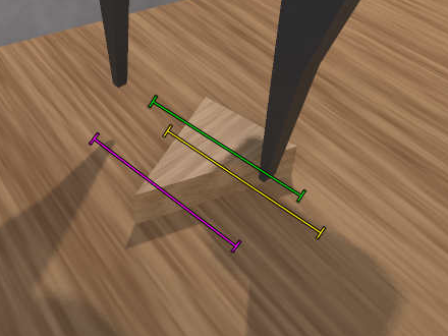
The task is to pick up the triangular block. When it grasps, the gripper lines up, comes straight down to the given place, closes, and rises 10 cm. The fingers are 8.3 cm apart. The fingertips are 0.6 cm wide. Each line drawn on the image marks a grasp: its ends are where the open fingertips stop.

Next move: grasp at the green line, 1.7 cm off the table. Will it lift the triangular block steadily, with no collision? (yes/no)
no
